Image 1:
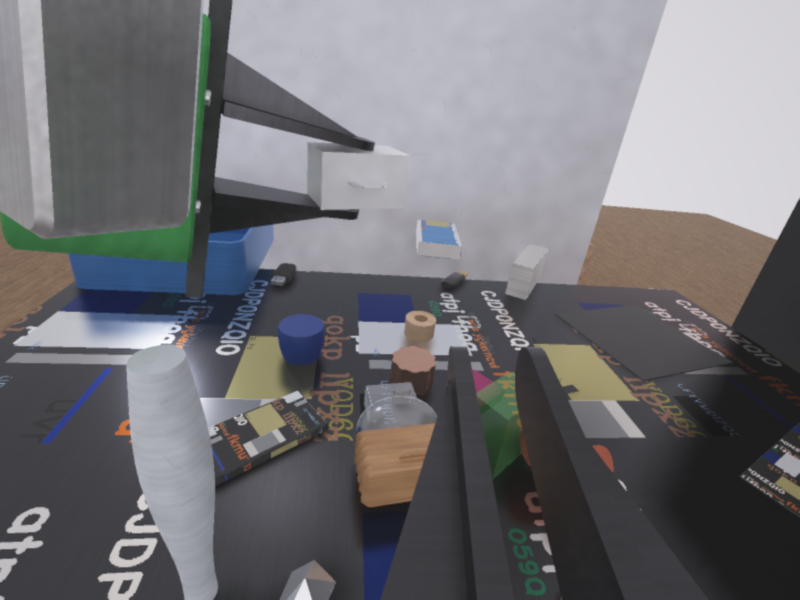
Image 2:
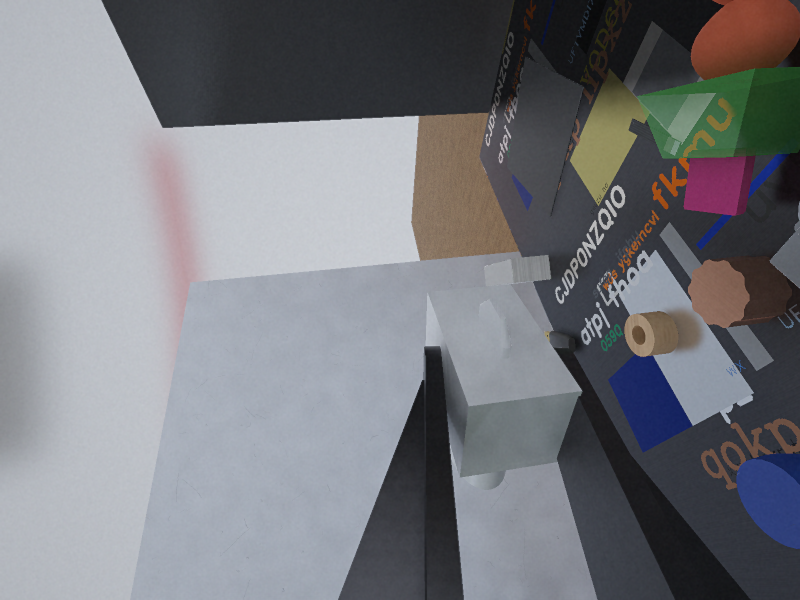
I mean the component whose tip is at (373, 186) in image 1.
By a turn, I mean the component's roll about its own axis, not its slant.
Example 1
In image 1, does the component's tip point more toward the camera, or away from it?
Toward
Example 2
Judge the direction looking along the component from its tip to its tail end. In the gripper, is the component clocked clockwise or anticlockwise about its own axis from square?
Anticlockwise
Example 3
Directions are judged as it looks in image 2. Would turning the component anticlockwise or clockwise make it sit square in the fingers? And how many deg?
Clockwise, 10 degrees
